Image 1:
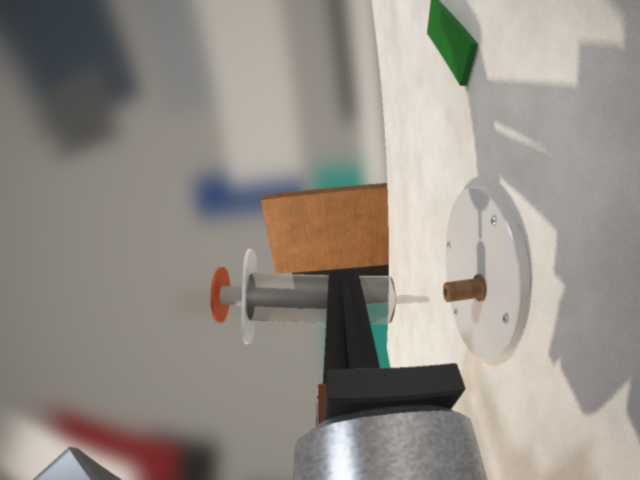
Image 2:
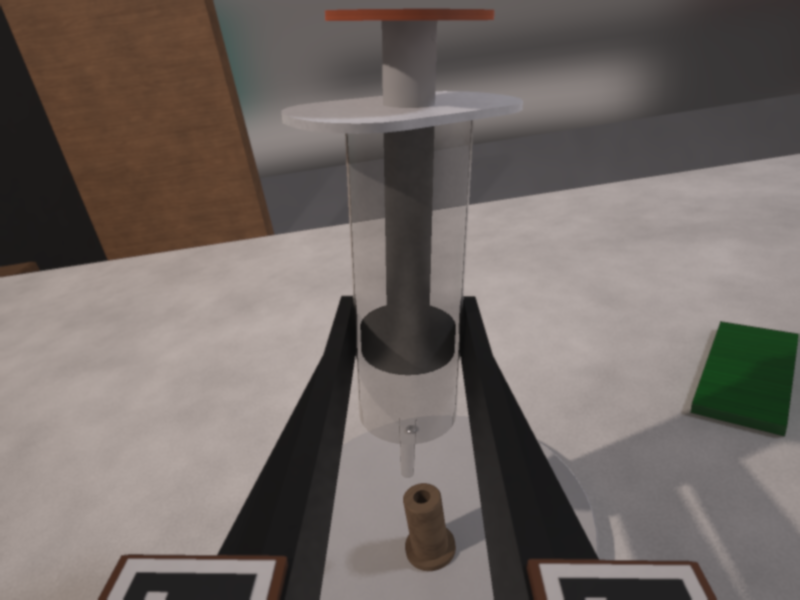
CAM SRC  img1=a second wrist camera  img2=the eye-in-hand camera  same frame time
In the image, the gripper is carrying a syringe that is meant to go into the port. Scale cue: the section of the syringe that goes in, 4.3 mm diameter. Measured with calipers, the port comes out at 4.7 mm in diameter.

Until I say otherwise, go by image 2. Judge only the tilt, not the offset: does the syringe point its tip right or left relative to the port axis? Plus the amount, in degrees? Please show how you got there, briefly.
Tip at (407, 473)
50 mm back along its center line: (408, 304)
If it were straight, that would be at (376, 304)
The difference has a component of 31.0 px right
At about 4.58 px/mm, that's 31.0 / 4.58 = 6.8 mm
Its rear end leans asin(6.8 / 50) = 8° that way, so its tip points left
Answer: 8 degrees left

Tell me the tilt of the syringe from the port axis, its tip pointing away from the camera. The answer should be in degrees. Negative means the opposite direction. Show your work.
If it were straight, the syringe would be seen about 46° from end-on
It's seen about 44° from end-on
Its rear end leans 46 - 44 = 2° closer to the camera, so its tip points farther from the camera
Answer: 2

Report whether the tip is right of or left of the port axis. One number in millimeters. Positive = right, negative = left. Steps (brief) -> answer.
Tip at (407, 473), port at (421, 496)
Gap along the axis ≈ 9.5 mm
Pushed straight in, it lands at (412, 499)
Its miss has a component of 10.0 px left
Scale that way ≈ 3.71 px/mm
Offset = 10.0 / 3.71 = 2.7 mm
Answer: -2.7
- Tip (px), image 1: (428, 299)
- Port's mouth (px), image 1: (445, 292)
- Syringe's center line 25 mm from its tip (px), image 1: (381, 299)
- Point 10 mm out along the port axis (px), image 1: (427, 294)
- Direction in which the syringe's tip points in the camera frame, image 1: [1.00, 0.02, 0.01]
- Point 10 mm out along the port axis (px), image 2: (417, 469)
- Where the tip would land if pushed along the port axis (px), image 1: (445, 296)

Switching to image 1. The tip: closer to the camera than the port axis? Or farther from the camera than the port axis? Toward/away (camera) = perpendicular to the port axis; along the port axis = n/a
Farther

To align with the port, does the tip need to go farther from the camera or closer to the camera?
Closer
